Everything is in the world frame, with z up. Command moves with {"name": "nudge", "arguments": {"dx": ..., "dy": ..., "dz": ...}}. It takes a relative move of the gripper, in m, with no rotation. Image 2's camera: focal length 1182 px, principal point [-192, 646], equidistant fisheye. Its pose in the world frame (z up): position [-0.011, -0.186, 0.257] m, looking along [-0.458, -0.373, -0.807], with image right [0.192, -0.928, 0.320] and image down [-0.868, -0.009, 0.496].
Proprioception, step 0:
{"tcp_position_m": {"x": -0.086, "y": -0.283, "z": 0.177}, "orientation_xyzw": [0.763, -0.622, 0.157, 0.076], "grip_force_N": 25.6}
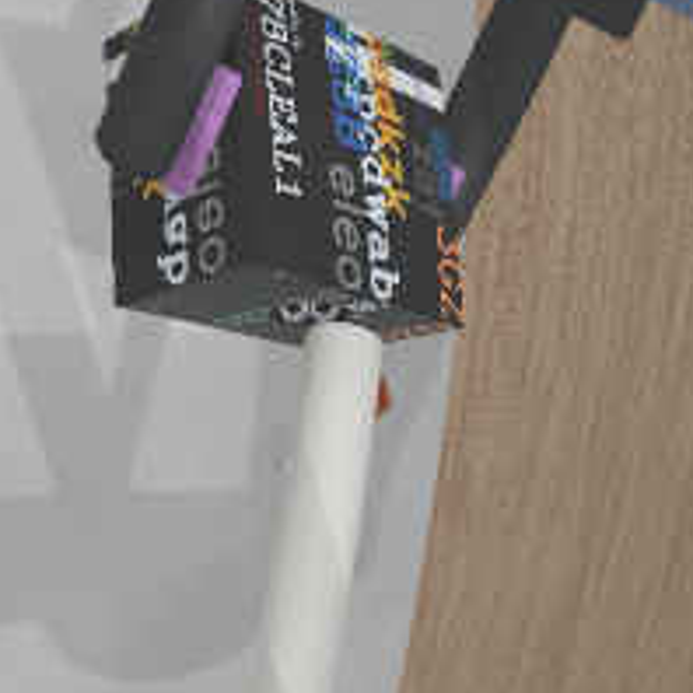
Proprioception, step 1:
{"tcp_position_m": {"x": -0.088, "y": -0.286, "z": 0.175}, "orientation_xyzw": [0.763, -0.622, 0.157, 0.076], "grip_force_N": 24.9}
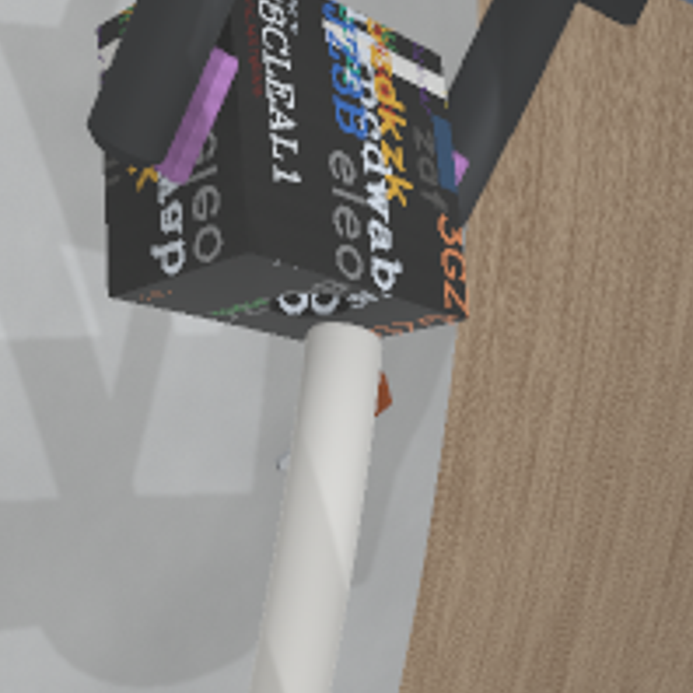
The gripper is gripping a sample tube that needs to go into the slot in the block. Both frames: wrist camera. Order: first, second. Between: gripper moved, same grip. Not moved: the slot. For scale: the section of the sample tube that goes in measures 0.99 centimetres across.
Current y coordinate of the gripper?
-0.286
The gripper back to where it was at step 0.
{"name": "nudge", "arguments": {"dx": 0.002, "dy": 0.003, "dz": 0.002}}
